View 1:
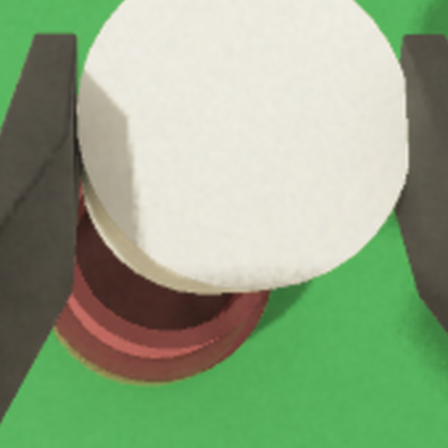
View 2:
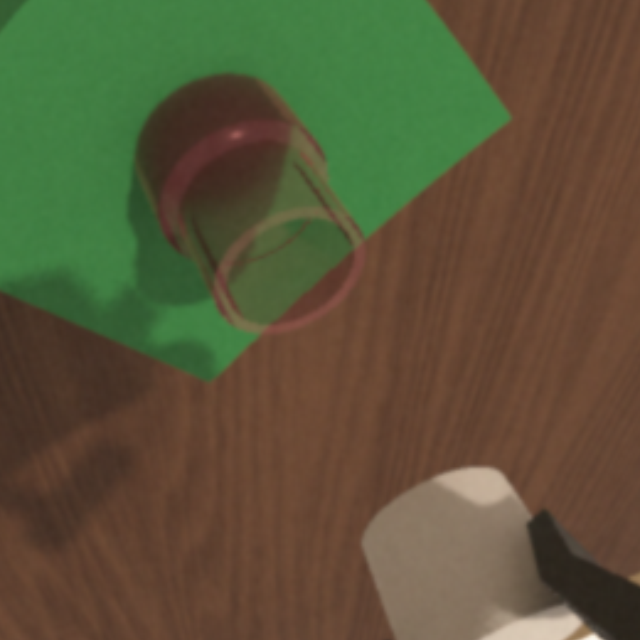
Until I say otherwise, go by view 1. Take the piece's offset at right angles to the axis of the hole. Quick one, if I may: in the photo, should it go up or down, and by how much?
Up, 2 mm

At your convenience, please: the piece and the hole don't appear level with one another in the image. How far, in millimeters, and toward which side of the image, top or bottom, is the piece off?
Toward the bottom, 2 mm

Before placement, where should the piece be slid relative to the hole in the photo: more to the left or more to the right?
It should be slid more to the right.

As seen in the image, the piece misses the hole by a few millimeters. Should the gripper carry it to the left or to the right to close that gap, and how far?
To the right, 1 mm

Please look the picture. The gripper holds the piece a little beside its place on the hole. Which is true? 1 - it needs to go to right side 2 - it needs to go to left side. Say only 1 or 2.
1

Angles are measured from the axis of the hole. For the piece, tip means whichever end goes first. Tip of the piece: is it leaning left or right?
Left.

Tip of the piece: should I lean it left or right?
Right.

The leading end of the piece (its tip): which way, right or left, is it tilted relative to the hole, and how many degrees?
Left, 3°
